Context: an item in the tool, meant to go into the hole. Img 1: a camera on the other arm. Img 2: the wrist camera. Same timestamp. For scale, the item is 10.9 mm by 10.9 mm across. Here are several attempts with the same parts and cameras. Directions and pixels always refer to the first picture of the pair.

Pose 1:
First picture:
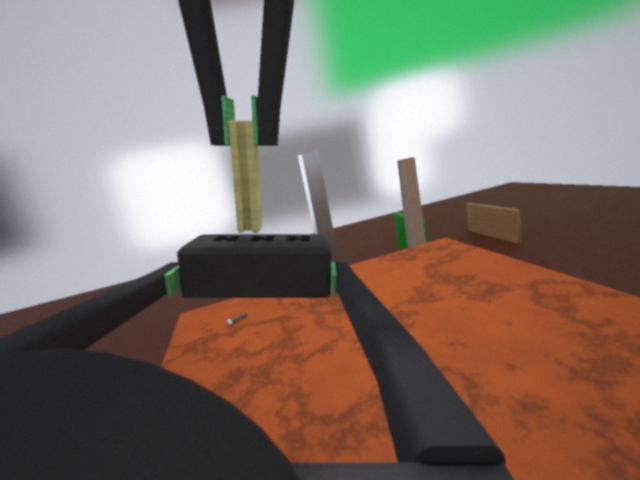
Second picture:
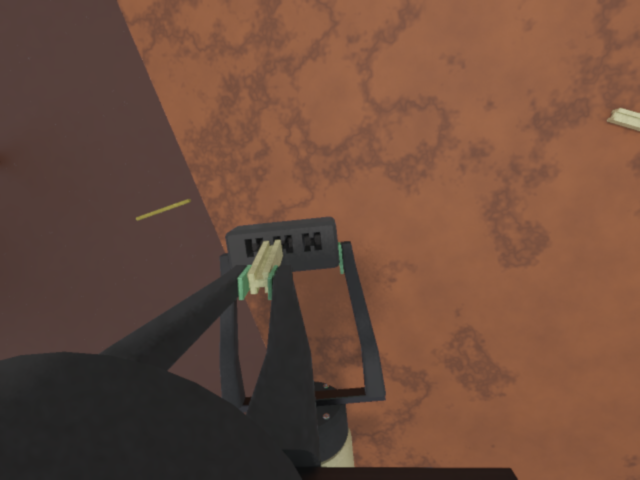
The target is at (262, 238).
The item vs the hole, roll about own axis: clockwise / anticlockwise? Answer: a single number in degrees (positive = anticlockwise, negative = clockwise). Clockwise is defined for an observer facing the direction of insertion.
0

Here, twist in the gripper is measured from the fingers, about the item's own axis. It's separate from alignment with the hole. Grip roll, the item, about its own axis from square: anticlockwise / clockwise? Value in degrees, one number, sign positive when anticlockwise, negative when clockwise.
5

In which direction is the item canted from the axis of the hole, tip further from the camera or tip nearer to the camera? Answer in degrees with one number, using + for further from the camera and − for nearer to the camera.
6

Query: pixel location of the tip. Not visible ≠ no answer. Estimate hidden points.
(250, 229)

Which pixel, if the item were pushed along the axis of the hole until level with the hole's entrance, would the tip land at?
(250, 238)

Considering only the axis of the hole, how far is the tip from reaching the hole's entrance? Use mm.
5.0 mm

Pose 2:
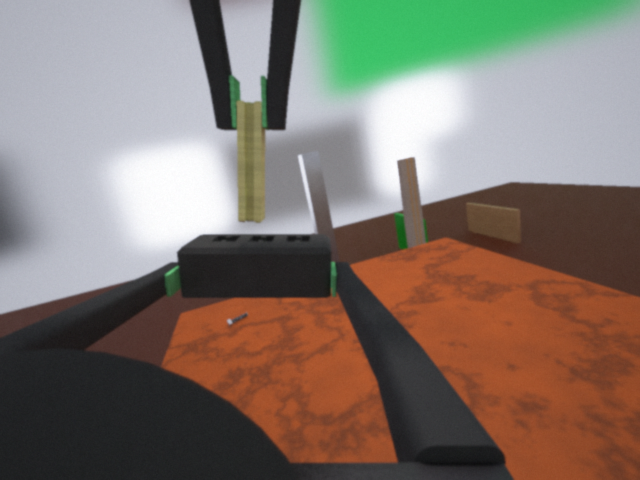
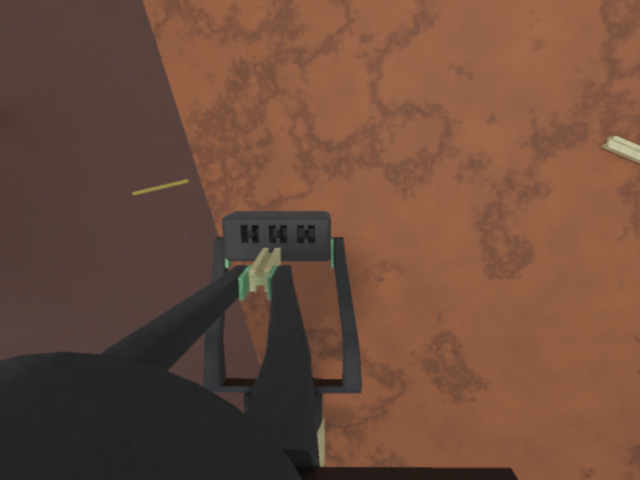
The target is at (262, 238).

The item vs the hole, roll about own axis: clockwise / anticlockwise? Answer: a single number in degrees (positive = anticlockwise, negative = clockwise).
0

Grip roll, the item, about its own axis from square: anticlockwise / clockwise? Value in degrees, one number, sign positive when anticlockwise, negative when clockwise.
0

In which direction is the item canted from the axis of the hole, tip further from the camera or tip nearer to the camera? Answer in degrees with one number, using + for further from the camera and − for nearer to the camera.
-2

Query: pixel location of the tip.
(251, 220)

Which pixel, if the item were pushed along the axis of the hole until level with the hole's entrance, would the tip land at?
(253, 244)

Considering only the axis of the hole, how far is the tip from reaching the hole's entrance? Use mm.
12.0 mm

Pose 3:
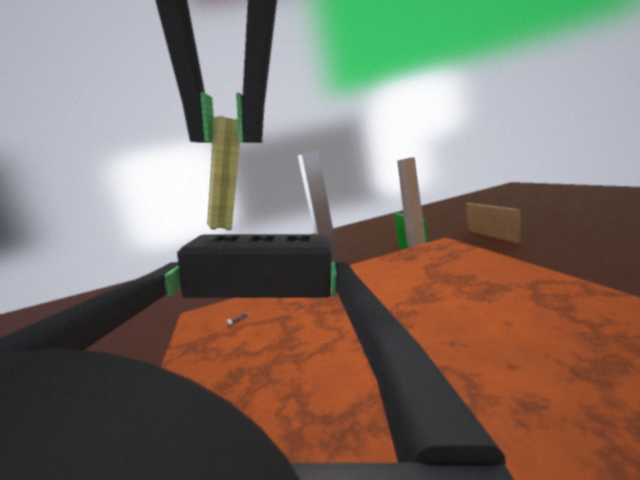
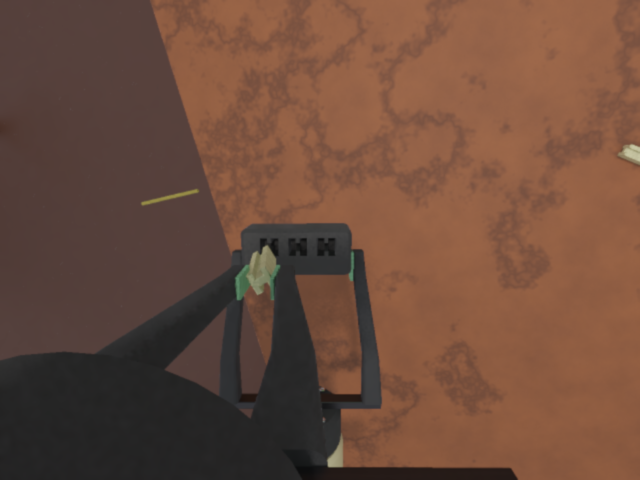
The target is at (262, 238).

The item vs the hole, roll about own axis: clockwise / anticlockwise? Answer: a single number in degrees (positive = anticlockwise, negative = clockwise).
29

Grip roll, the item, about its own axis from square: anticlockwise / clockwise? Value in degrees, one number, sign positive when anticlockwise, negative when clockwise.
29

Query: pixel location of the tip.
(218, 227)

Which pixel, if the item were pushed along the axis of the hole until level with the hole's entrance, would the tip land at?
(219, 240)

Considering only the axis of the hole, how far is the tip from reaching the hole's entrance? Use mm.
6.8 mm

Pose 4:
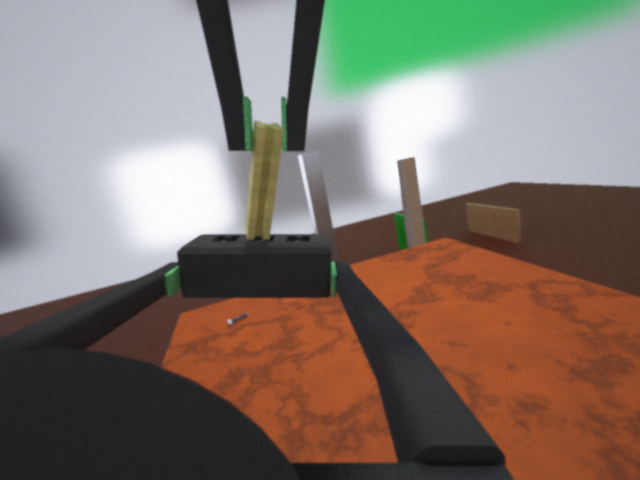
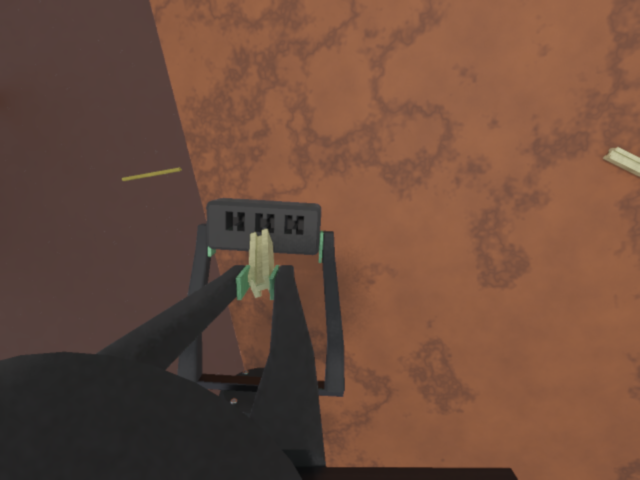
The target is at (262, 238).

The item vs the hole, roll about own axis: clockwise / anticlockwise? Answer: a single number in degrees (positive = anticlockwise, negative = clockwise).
19

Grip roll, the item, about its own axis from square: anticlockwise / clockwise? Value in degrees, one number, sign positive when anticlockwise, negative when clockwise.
14

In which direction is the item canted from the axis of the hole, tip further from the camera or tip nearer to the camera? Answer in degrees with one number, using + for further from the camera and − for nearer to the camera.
17

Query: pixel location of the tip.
(256, 234)

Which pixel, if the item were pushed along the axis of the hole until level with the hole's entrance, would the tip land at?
(257, 242)

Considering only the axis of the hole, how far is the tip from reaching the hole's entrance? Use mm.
4.2 mm

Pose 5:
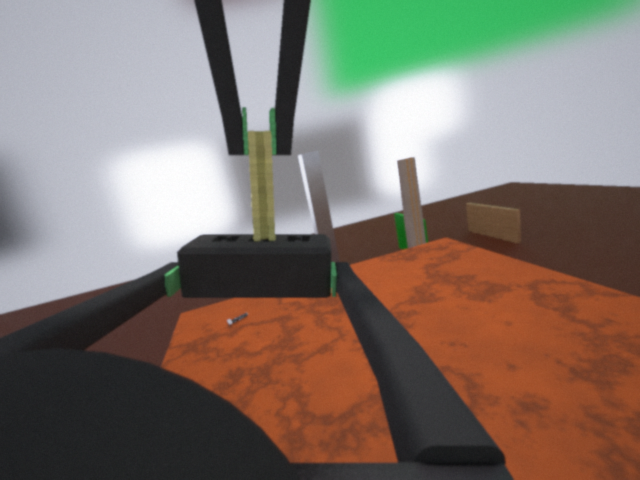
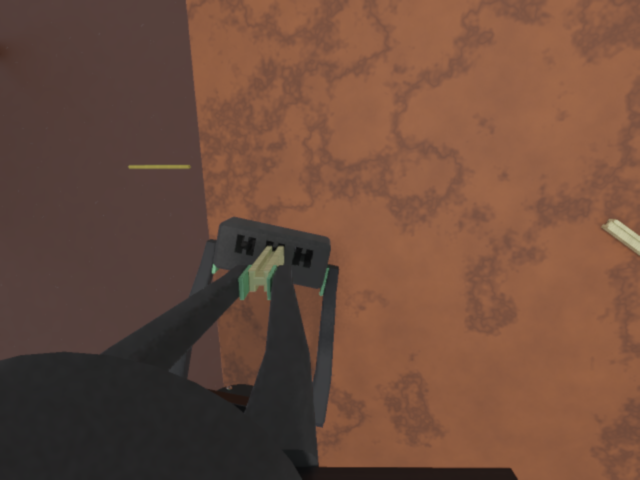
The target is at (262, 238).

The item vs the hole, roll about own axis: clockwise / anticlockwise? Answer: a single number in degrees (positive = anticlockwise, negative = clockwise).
13

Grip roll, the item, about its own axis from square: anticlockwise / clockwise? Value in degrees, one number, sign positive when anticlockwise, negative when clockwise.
0

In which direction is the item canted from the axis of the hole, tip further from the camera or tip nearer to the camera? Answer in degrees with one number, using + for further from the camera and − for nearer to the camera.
0

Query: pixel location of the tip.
(264, 239)

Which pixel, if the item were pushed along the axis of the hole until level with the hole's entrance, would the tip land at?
(264, 239)

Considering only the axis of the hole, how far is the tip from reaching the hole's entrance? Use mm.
0.2 mm
